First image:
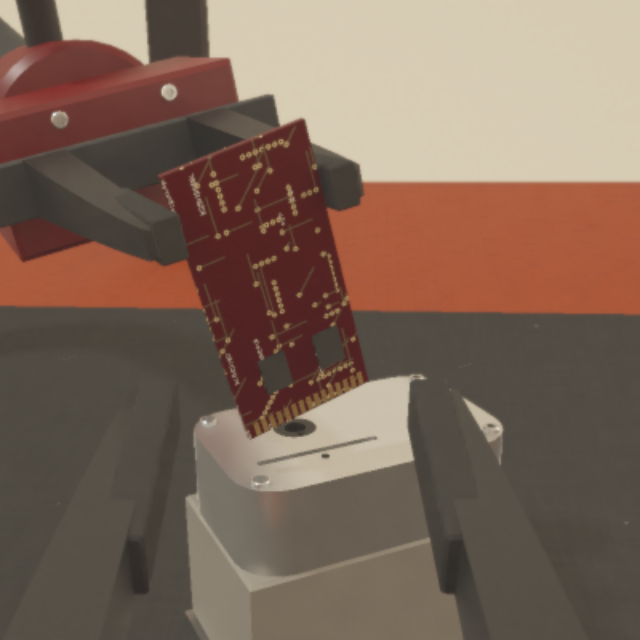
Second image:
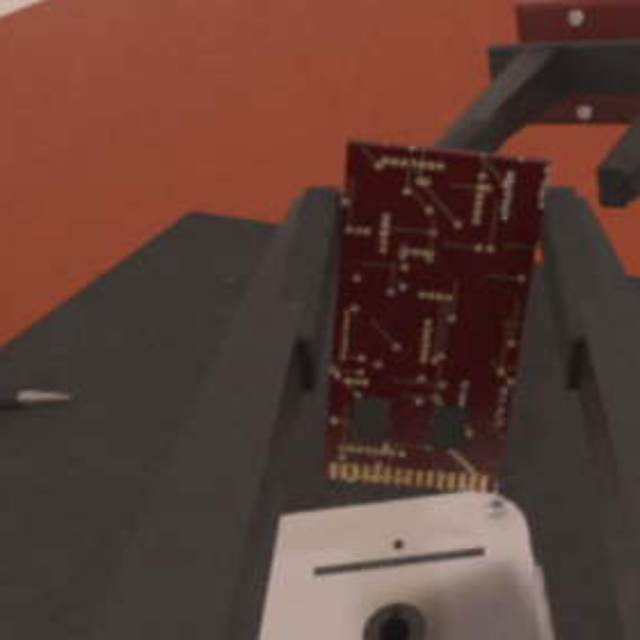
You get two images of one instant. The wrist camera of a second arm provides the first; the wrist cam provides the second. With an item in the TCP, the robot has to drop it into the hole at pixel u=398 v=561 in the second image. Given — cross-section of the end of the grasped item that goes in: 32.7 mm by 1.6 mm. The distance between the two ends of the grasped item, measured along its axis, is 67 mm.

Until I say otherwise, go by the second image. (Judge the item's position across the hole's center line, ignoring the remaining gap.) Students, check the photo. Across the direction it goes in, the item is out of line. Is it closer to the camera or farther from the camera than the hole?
Farther
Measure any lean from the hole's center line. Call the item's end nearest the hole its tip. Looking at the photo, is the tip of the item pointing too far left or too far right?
It's pointing too far left.
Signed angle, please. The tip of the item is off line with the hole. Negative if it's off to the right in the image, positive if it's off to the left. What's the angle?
17°
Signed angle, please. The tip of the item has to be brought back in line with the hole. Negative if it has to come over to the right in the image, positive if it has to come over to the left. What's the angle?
-17°
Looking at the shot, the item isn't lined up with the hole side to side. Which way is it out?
Right
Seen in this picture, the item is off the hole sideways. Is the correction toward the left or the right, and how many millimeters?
Toward the left, 5.9 mm
